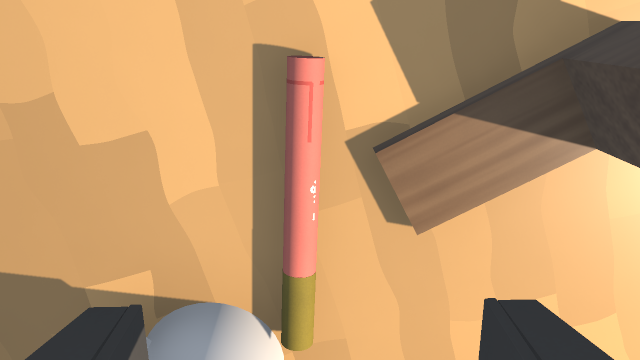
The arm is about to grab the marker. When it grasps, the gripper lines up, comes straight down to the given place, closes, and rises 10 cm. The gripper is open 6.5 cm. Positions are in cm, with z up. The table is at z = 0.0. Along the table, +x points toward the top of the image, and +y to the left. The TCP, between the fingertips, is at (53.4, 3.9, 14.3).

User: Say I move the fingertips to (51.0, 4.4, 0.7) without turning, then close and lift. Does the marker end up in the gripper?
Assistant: Yes
